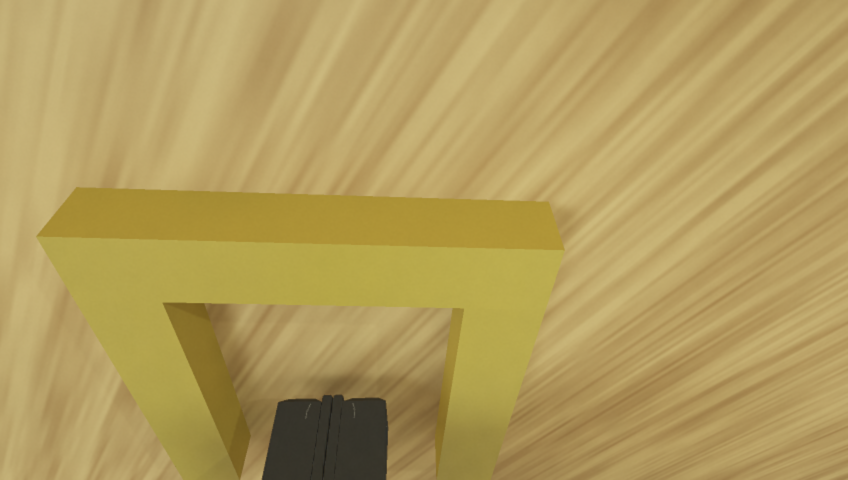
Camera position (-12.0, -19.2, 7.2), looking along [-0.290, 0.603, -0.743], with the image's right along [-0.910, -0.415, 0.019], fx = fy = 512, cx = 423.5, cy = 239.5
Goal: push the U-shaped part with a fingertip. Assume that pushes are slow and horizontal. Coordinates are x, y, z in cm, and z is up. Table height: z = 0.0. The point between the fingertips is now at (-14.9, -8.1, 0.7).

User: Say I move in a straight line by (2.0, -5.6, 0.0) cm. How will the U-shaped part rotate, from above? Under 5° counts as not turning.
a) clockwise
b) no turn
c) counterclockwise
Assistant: b

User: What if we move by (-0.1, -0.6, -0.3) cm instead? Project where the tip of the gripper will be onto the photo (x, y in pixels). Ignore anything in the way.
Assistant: (349, 385)

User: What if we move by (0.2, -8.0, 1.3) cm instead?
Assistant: (504, 194)

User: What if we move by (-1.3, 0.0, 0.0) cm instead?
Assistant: (387, 418)
